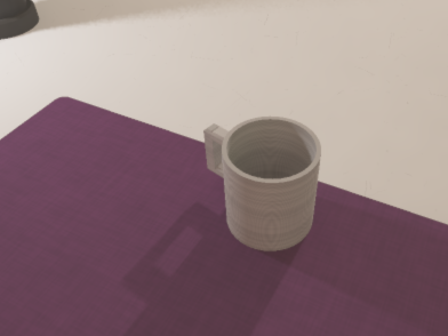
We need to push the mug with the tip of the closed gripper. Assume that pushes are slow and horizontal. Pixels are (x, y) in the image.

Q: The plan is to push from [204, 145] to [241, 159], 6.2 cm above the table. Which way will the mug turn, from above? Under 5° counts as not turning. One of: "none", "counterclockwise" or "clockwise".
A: counterclockwise
